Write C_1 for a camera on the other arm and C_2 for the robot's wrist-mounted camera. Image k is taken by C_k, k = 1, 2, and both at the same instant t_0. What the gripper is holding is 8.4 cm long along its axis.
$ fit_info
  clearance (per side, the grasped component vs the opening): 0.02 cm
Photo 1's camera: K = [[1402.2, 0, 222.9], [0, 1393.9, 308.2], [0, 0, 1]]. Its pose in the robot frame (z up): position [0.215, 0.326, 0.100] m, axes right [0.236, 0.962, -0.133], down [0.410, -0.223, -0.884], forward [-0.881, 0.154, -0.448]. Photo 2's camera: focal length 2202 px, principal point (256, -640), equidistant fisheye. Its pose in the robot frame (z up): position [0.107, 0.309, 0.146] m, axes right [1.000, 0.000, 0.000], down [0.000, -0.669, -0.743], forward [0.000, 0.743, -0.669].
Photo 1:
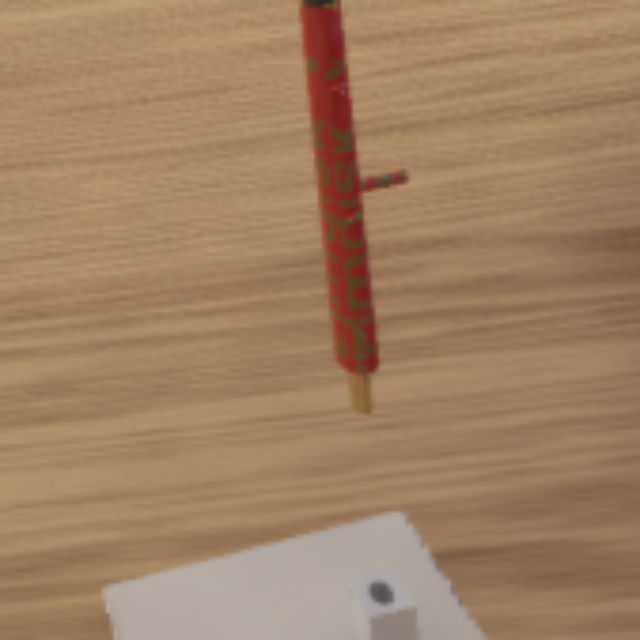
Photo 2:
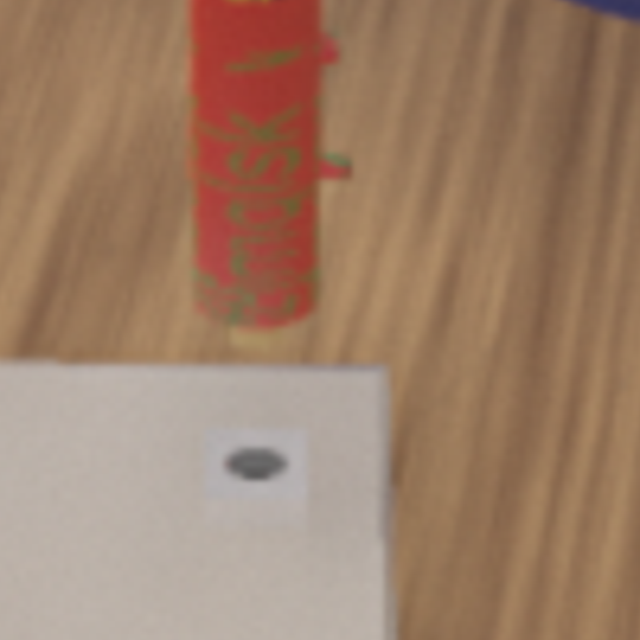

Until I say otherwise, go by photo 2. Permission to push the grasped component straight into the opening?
Yes. It's lined up and straight, so slide it straight in.
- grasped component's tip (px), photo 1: (361, 406)
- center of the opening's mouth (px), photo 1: (381, 593)
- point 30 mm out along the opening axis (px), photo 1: (353, 330)
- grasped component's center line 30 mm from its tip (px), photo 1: (329, 99)
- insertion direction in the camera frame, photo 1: [0.13, 0.88, 0.45]
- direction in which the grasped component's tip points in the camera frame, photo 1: [0.13, 0.88, 0.45]
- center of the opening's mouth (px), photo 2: (255, 463)
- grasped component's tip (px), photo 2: (255, 334)
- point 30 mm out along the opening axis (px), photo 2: (255, 275)
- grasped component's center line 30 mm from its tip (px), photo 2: (255, 68)
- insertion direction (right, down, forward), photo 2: [0.00, 0.74, 0.67]
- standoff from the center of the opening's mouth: 21.9 mm
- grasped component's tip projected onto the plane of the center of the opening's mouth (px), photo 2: (255, 463)
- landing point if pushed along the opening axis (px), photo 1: (381, 593)
